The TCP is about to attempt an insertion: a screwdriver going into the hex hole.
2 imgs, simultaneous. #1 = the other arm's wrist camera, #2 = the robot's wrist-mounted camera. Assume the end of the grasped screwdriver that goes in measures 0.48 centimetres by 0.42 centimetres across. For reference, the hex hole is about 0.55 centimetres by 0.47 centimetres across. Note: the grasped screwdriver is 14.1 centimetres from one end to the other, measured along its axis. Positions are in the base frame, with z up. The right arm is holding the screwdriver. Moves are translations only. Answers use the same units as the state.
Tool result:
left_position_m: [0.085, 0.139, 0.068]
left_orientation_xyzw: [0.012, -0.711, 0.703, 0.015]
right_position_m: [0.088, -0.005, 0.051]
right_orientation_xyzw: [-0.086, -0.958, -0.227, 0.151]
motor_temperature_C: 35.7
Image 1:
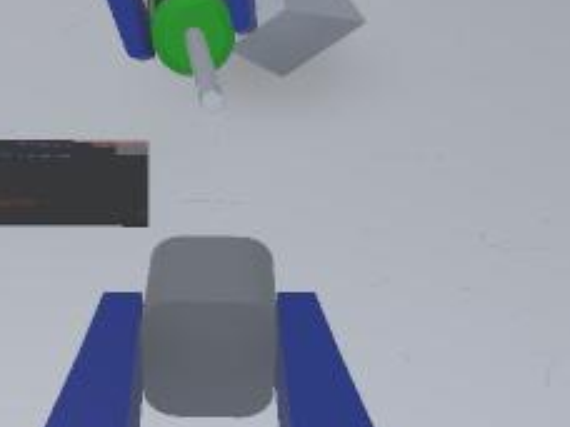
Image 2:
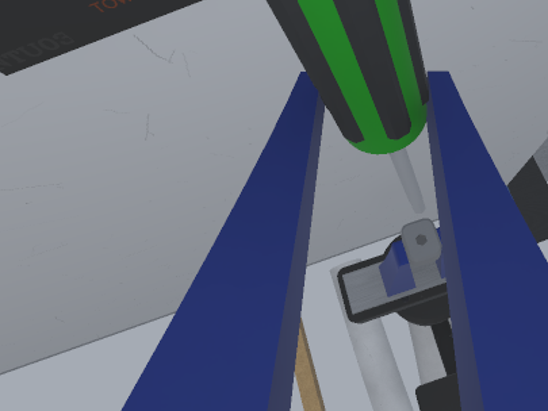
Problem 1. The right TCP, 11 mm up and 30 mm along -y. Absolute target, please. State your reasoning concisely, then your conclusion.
Now at [0.088, -0.005, 0.051]
Move by [0.000, -0.030, 0.011]
x: 0.088 + 0.000 = 0.088
y: -0.005 - 0.030 = -0.035
z: 0.051 + 0.011 = 0.062
=> [0.088, -0.035, 0.062]
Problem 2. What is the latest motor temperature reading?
35.7 C
